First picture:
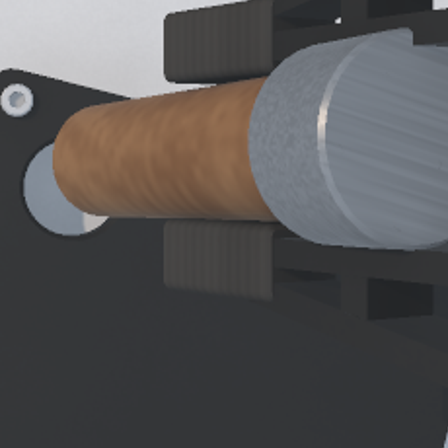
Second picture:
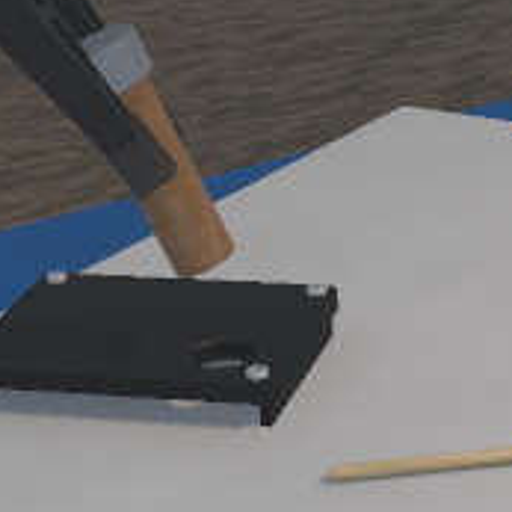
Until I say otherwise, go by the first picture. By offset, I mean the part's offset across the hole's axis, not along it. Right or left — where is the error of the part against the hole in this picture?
Right

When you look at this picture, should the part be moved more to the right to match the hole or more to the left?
left

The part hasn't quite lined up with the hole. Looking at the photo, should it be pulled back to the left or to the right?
It should be pulled back to the left.

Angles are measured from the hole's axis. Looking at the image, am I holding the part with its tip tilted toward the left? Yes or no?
Yes

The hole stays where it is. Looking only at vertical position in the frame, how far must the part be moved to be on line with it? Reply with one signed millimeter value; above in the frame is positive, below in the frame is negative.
-4 mm

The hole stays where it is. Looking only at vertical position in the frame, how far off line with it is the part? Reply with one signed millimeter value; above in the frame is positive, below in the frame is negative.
+4 mm

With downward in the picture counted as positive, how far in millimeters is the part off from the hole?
-4 mm
